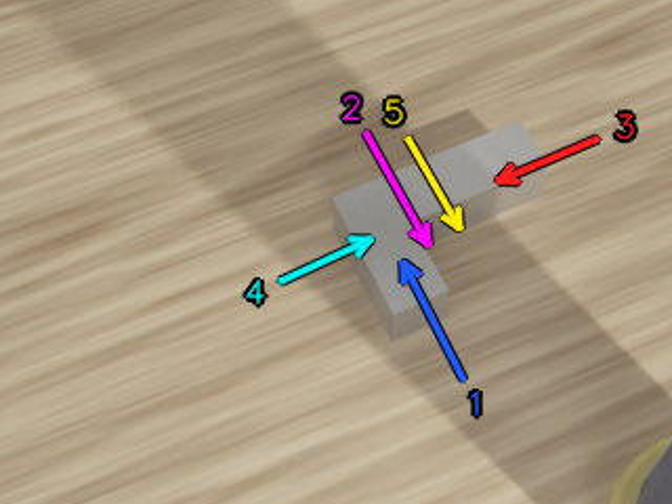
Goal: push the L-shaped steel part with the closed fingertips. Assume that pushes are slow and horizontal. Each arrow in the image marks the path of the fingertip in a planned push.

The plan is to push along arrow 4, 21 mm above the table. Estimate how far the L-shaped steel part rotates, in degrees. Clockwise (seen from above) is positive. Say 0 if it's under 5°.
0
